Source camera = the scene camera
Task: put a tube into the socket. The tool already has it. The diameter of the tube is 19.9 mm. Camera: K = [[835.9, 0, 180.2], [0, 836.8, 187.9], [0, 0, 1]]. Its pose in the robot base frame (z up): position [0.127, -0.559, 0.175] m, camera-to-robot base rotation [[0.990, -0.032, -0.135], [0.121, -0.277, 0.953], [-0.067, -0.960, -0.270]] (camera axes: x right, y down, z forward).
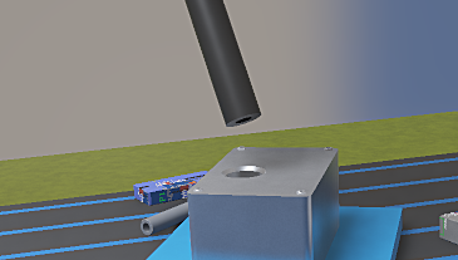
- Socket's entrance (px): (243, 172)
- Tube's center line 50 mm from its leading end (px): (215, 34)
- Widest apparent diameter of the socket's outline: 37 px
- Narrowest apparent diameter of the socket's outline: 10 px
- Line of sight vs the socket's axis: 75°

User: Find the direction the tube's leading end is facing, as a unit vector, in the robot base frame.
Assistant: [0.29, -0.36, -0.89]

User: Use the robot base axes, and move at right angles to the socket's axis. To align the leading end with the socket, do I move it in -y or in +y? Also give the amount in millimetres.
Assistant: Can't tell exactly from this view: probably between 8.0 mm -y and 3.0 mm +y. A closer look or another angle would help.

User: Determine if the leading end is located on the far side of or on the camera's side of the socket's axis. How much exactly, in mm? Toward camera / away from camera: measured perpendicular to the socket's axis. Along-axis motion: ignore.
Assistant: Can't tell exactly from this view: somewhere between 8.0 mm to the camera's side and 3.0 mm to the far side. A closer look or another angle would help.

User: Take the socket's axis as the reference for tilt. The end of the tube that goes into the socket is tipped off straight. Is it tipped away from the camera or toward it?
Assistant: toward

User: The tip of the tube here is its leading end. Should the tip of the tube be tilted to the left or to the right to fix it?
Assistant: The tip should be tilted to the left.

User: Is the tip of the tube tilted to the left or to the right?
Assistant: The tip is tilted to the right.

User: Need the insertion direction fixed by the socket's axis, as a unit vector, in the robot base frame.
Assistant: [0.00, 0.00, -1.00]
